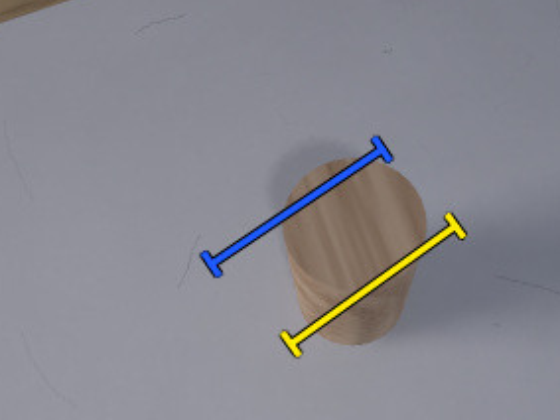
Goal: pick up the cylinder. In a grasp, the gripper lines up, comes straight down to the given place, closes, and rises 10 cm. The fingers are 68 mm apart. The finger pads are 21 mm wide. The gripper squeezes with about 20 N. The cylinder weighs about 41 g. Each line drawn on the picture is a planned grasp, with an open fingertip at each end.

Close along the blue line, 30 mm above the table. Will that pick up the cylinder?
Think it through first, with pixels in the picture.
Open fingertips: (211, 264) and (382, 149)
Way in: clear.
The fingers overlap it by 26 mm from their tips.
They meet a corner or a slope.
That's too steep for friction to hold.
Answer: No.
